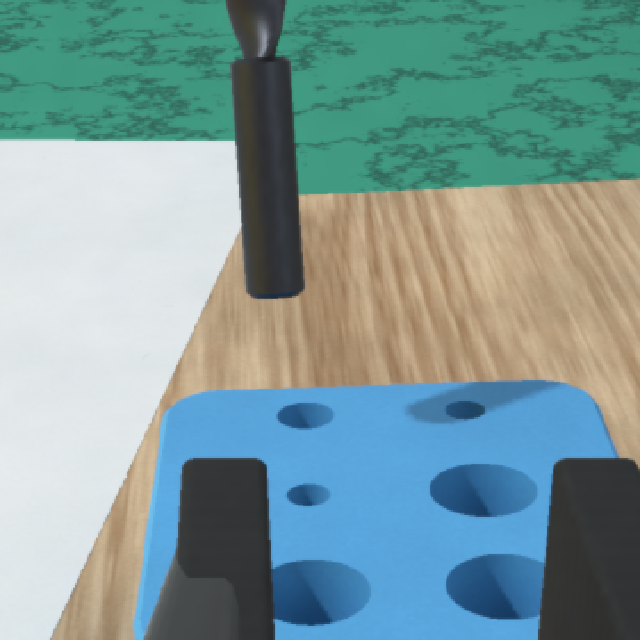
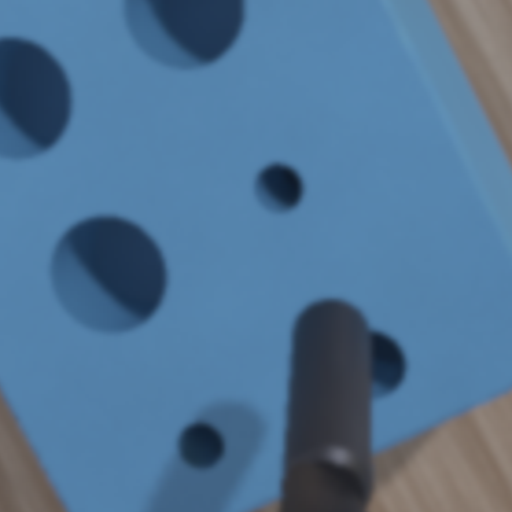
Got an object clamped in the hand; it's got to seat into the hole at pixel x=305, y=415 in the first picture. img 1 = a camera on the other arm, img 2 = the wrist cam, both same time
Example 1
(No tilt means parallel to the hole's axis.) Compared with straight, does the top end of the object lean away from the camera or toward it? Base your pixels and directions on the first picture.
away

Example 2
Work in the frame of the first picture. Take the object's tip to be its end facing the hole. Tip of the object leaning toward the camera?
Yes

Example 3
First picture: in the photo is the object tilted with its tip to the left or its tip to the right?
right

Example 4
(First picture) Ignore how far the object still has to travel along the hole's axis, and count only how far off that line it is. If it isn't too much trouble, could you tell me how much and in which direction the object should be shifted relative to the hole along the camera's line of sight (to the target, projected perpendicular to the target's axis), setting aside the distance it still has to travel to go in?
9 mm away from the camera

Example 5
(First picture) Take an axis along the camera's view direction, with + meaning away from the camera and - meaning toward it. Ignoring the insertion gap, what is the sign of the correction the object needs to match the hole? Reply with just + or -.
+

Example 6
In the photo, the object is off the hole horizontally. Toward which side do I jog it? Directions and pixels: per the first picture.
The right side

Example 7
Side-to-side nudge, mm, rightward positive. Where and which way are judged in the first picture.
4 mm
